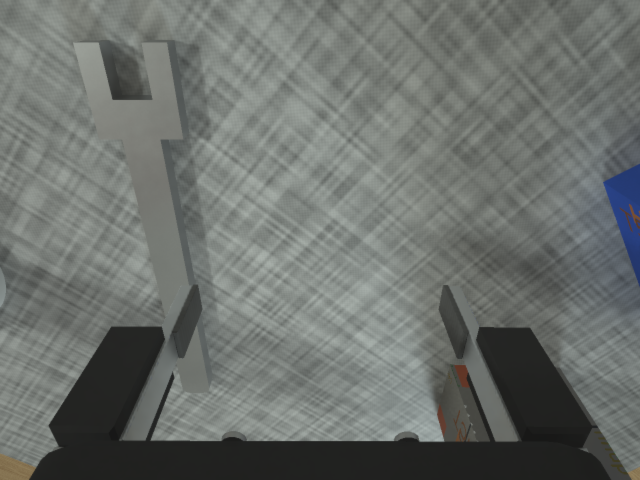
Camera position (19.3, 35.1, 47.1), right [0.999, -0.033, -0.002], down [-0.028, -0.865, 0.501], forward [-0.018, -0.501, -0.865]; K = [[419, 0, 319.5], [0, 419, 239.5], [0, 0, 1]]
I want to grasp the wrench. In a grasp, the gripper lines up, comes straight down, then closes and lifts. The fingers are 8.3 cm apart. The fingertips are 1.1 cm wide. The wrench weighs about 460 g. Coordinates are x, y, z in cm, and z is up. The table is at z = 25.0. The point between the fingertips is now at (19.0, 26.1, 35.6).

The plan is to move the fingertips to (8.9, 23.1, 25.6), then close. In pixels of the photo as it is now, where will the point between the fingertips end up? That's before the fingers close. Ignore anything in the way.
(152, 237)

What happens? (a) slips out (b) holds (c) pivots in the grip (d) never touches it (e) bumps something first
b
